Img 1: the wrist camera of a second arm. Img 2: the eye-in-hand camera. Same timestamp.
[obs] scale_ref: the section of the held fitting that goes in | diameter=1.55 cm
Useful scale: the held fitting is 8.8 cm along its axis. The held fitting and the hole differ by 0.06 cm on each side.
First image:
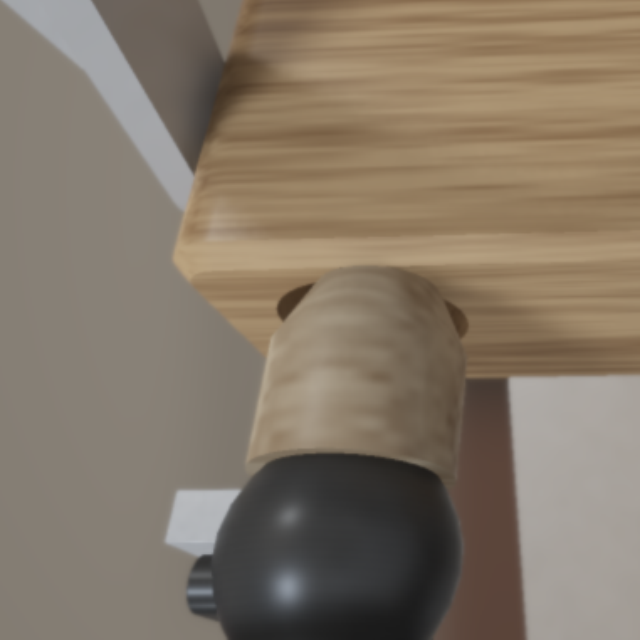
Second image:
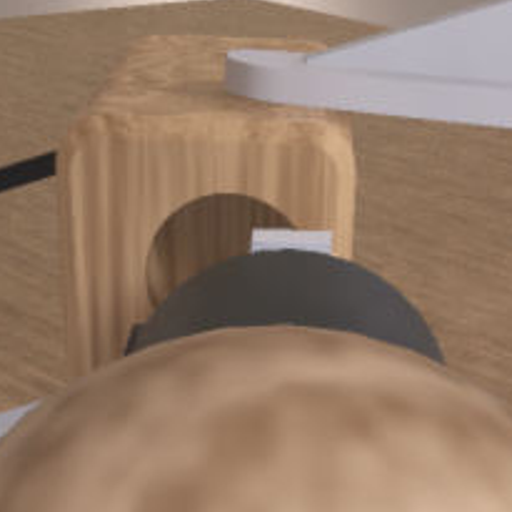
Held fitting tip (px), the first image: [379, 291]
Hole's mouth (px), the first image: [374, 320]
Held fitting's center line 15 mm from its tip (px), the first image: [353, 473]
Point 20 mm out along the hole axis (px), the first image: [339, 556]
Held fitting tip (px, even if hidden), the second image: [290, 301]
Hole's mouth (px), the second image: [228, 277]
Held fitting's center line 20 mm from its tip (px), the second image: [288, 371]
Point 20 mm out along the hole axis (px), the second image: [218, 343]
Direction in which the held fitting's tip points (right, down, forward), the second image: [0.00, -0.48, 0.88]
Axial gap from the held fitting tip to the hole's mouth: 0 mm
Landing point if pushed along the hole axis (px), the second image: [290, 301]
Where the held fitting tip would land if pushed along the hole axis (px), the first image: [379, 289]

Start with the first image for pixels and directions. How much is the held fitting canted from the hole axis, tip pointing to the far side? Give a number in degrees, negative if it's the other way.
0

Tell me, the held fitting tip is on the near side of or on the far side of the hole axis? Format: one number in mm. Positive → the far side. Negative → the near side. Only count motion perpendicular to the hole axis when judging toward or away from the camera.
-7
